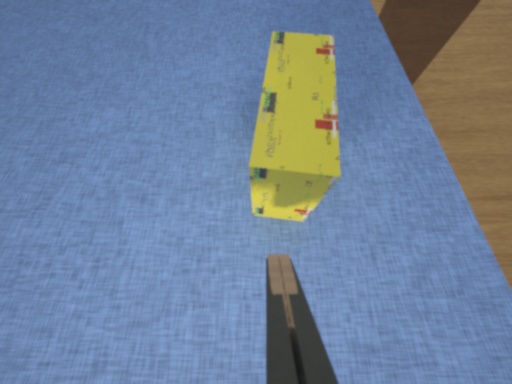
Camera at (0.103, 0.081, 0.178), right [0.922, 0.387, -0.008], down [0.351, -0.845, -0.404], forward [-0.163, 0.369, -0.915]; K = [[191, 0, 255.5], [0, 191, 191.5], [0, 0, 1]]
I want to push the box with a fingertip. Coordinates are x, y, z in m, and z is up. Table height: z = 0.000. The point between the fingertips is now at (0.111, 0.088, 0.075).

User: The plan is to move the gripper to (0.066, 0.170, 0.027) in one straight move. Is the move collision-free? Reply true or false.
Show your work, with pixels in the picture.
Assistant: Path of the gripper's tip: (277, 268) to (256, 162)
Height above the table: 0.075 m to 0.027 m
After 0.049 m, a finger hits the box at (271, 191).
Answer: false

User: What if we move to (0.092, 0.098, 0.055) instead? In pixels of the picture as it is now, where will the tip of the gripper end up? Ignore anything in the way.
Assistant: (251, 241)

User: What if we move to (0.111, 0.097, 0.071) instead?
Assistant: (282, 251)

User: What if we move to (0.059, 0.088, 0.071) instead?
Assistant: (189, 229)

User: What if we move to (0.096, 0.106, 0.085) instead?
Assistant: (263, 219)

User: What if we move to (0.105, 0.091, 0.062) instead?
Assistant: (267, 259)

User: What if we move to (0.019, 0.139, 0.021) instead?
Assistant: (197, 175)

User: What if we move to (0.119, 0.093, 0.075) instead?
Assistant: (296, 265)

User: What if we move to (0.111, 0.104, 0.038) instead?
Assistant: (280, 247)
